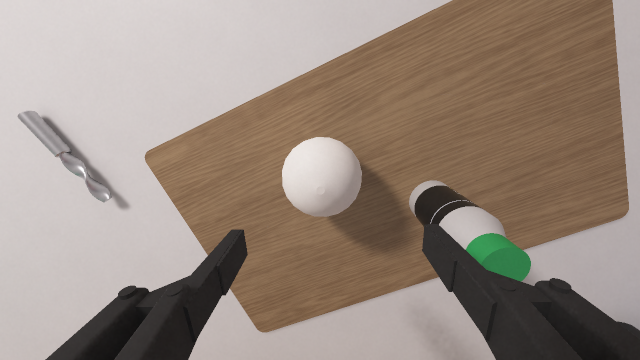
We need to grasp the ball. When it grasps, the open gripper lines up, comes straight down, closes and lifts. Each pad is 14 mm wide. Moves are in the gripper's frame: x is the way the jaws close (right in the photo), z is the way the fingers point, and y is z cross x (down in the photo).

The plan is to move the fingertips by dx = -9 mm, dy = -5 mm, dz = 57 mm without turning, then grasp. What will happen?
It slips out of the fingers as they lift.

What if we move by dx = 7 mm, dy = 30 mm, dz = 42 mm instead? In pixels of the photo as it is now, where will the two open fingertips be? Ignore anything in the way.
(282, 246) and (406, 243)

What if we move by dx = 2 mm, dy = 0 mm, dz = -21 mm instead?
(233, 270) and (448, 266)

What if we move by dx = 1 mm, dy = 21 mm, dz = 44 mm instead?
(271, 233) and (397, 230)

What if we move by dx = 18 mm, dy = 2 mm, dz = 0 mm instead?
(281, 245) and (460, 241)
